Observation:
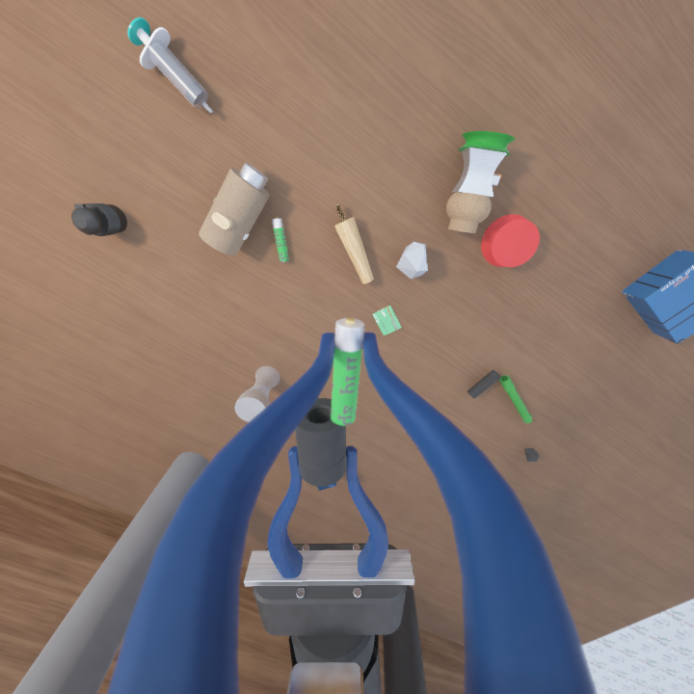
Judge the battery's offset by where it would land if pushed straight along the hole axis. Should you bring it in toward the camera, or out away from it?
Out away from it

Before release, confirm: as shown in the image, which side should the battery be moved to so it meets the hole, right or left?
Left

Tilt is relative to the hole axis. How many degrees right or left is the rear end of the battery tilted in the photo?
4° right.

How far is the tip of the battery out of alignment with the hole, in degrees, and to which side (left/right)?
4 degrees, left

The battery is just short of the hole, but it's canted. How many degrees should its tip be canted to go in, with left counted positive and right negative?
-4°
